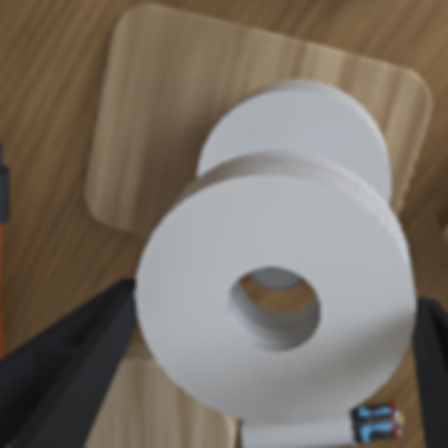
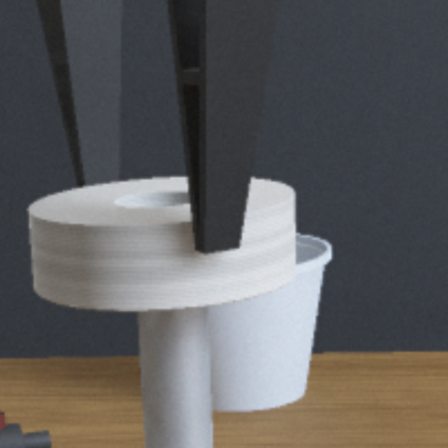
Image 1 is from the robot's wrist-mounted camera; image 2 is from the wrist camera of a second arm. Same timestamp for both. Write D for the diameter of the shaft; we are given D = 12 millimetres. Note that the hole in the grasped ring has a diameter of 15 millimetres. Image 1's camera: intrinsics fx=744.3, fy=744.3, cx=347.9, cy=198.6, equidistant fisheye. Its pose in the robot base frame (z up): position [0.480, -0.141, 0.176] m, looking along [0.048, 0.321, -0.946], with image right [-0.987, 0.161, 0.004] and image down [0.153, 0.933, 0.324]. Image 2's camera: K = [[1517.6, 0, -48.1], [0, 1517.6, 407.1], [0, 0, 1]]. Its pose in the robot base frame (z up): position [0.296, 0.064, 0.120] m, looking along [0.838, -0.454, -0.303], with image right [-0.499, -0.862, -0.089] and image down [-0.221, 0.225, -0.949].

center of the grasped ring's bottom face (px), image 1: [281, 274]
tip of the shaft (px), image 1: [277, 263]
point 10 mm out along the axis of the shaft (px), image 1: [272, 289]
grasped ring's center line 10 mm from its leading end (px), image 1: [275, 299]
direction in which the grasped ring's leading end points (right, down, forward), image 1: [0.00, -0.32, 0.95]
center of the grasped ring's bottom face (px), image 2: [163, 279]
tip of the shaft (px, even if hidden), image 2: [171, 279]
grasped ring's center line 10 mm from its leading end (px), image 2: [160, 221]
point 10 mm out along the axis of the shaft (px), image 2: [168, 221]
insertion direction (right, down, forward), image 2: [0.09, 0.95, 0.30]
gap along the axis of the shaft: 0.4 mm
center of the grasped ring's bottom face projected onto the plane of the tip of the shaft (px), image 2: [163, 281]
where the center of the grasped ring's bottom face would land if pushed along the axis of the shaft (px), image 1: [281, 273]
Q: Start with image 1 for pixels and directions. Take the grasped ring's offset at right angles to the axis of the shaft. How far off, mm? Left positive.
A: -1.0 mm
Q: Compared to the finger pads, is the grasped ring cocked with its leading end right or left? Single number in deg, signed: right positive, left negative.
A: 1
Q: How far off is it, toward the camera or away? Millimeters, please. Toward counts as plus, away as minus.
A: -1.6 mm
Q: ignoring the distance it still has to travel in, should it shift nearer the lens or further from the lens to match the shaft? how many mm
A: nearer the lens, 1.6 mm
